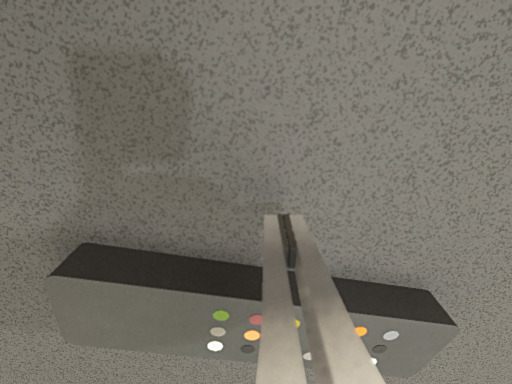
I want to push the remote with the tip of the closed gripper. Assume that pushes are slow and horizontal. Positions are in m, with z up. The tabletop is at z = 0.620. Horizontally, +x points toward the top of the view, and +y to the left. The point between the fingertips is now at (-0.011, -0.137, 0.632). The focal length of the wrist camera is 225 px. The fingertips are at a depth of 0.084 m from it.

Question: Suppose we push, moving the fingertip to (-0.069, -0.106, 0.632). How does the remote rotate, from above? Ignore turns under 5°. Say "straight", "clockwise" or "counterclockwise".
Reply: counterclockwise

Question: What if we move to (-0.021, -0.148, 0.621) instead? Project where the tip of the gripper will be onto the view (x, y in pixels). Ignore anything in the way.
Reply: (304, 226)
